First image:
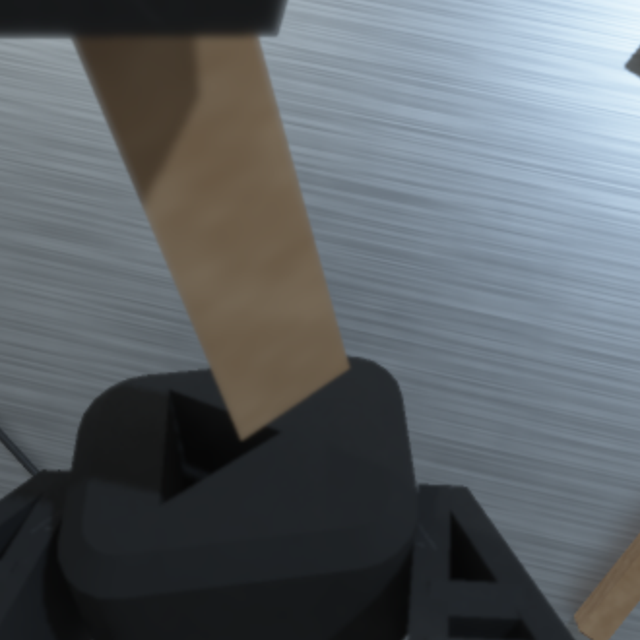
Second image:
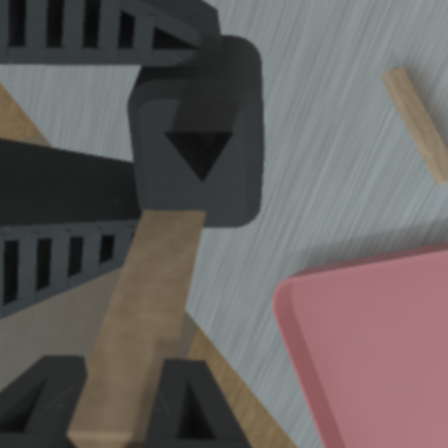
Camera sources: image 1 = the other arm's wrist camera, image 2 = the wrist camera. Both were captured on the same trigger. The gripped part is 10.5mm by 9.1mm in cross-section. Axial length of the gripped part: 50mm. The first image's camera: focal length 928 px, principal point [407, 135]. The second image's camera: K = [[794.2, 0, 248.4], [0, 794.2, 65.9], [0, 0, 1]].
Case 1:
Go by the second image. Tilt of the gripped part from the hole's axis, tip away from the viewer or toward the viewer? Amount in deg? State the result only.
away, 8°

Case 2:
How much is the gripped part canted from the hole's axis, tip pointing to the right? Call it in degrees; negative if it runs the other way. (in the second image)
+2

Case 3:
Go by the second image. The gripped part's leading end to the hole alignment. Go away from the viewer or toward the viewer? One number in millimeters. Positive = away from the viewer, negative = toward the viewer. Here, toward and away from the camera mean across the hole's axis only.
-8.4
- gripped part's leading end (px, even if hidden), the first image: [280, 384]
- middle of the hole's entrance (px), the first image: [203, 440]
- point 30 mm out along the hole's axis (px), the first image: [154, 199]
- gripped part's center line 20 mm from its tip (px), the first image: [219, 212]
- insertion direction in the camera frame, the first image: [-0.01, 0.79, 0.61]
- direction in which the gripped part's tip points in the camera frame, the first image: [0.13, 0.78, 0.61]
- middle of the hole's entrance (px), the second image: [199, 149]
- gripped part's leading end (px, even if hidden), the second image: [176, 225]
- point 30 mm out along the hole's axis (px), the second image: [176, 262]
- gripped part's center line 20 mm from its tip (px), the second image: [156, 294]
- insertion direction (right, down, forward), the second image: [0.06, -0.45, 0.89]
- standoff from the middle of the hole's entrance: 11.3 mm
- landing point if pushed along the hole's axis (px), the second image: [184, 186]
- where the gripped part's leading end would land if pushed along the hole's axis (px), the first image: [289, 462]

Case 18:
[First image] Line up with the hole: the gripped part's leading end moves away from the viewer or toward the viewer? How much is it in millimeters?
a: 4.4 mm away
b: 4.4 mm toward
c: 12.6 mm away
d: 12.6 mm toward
a

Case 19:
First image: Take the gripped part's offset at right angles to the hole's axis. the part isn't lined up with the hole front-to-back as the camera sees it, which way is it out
forward, toward the camera
